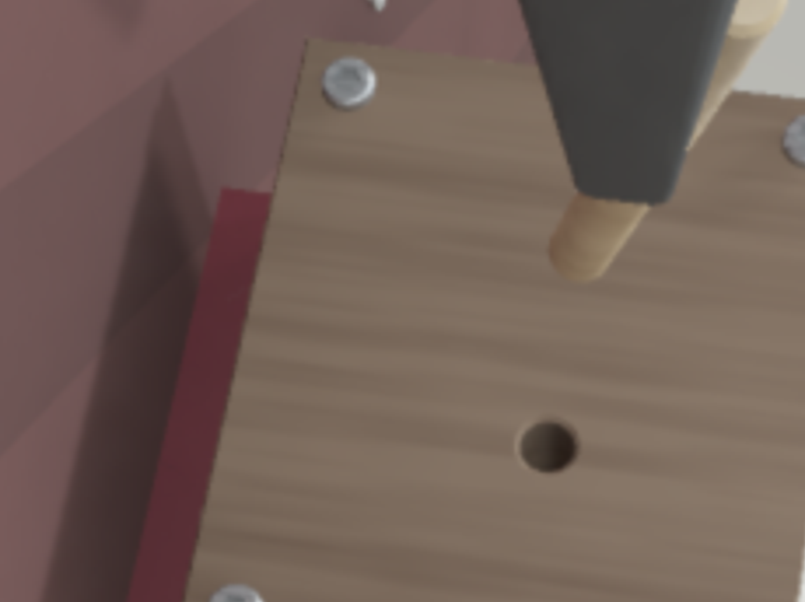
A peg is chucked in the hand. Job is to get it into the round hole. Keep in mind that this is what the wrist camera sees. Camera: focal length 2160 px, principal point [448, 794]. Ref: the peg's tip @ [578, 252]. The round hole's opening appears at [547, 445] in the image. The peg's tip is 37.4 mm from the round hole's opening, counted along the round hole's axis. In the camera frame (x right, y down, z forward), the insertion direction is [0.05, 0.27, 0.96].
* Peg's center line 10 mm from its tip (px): [600, 217]
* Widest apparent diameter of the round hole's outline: 56 px
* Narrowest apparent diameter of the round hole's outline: 51 px
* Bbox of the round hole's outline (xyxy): [519, 419, 575, 470]
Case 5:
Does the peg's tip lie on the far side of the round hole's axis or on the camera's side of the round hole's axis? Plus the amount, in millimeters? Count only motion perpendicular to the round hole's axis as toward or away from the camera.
1 mm to the camera's side
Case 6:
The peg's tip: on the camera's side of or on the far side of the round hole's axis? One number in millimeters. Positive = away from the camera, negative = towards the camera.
-1
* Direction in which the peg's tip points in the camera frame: [-0.10, 0.01, 0.99]
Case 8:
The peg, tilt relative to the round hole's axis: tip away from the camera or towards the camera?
Away
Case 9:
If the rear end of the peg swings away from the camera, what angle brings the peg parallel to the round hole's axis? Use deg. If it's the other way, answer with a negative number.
+15
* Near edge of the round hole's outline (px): [547, 470]
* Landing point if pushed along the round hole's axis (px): [577, 449]
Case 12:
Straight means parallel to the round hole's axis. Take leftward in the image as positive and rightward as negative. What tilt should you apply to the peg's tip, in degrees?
-9°
